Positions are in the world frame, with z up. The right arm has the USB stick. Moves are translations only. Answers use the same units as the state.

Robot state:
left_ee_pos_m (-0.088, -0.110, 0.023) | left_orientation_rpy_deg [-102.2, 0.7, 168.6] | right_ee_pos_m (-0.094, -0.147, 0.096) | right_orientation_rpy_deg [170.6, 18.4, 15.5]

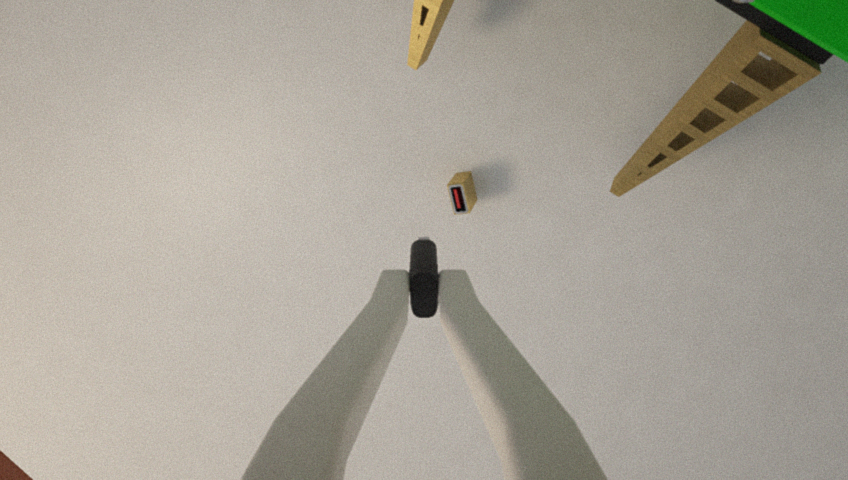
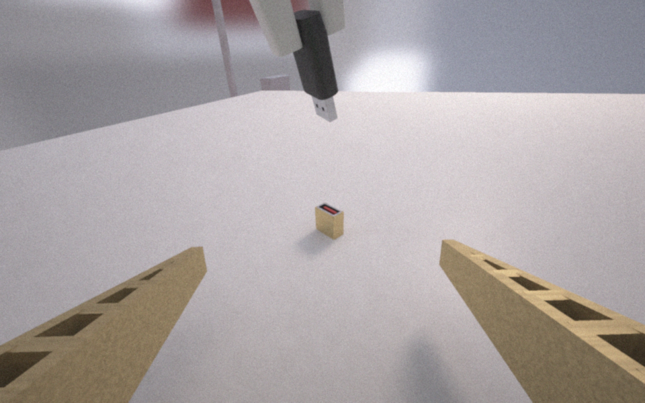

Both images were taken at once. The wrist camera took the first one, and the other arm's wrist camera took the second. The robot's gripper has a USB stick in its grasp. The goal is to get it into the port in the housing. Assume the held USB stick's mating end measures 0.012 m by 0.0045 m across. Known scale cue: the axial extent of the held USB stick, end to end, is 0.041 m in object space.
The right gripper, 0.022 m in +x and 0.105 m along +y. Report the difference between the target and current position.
(0.022, 0.105, 0.000)
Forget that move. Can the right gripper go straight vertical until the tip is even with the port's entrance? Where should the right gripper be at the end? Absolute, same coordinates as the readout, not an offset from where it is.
(-0.094, -0.147, 0.045)
